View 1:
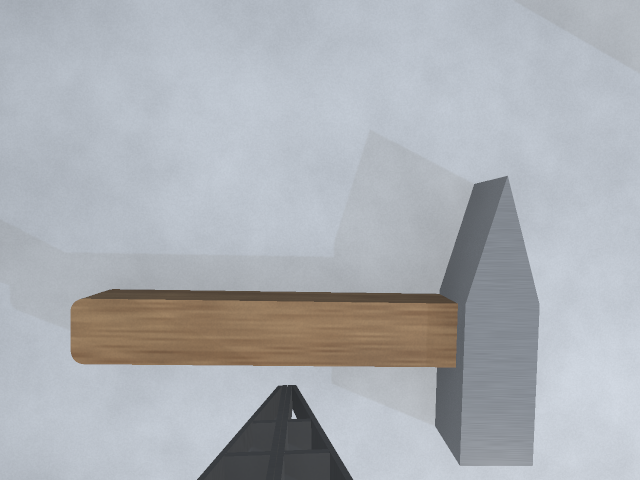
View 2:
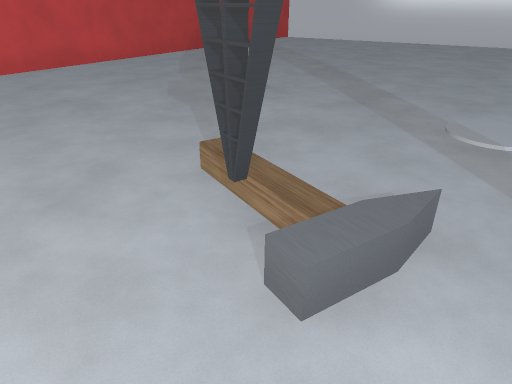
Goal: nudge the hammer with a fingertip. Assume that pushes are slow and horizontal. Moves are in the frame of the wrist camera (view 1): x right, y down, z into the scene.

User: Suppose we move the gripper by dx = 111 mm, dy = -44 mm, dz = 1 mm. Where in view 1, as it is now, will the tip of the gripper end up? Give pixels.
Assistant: (559, 286)

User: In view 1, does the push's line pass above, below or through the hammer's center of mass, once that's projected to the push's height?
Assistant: Above it

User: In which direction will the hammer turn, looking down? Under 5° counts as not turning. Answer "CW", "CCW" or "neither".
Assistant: CW
